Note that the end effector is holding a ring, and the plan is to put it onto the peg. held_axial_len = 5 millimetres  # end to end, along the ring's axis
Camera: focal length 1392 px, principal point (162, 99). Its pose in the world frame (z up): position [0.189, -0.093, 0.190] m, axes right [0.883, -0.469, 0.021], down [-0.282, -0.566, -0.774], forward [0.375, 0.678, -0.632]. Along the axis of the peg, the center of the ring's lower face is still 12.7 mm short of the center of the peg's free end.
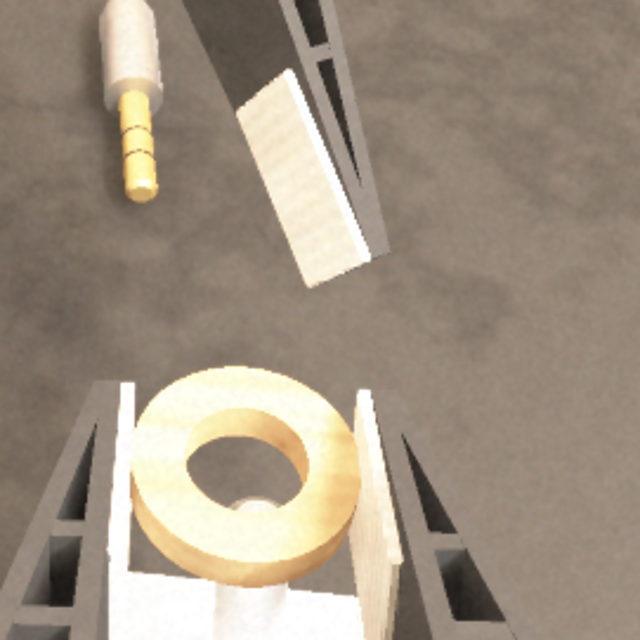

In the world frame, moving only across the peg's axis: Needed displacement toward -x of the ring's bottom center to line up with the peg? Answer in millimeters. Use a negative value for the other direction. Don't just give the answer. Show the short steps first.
Move to the right ≈ 2.4 mm, along [0.81, -0.58, 0.00]
Move further from the camera ≈ 4.3 mm, along [0.58, 0.81, 0.00]
x: 2.4 × 0.81 + 4.3 × 0.58 = 4.4 mm
Final answer: -4.4
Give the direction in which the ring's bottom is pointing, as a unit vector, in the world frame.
[-0.04, 0.03, -1.00]
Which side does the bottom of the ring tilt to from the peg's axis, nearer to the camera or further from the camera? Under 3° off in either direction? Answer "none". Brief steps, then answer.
If it were straight, the ring would be seen about 35° from end-on
It's seen about 36° from end-on
Its rear end leans 36 - 35 = 1° further from the camera, so its bottom points nearer to the camera
Final answer: none
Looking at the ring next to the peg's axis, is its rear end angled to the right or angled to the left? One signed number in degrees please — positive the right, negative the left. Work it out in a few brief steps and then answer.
Bottom at (241, 486)
10 mm back along its center line: (251, 431)
If it were straight, that would be at (246, 431)
The difference has a component of 5.1 px to the right
At about 9.23 px/mm, that's 5.1 / 9.23 = 0.6 mm
Its rear end leans asin(0.6 / 10) = 3° that way, so its bottom points to the left
Final answer: 3
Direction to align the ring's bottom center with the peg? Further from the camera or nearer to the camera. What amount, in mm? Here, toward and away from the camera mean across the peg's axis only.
Further, 4.3 mm
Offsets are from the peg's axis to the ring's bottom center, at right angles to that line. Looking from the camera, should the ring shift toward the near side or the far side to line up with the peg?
Far side
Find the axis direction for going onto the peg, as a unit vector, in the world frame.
[0.00, 0.00, -1.00]
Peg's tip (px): (258, 521)
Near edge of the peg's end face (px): (256, 543)
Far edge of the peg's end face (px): (260, 500)
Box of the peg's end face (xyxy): [233, 500, 283, 543]
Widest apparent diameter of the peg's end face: 50 px
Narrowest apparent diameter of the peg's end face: 43 px
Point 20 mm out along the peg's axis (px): (270, 417)
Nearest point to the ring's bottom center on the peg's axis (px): (265, 457)
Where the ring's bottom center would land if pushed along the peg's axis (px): (235, 550)
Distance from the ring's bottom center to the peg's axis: 4.9 mm
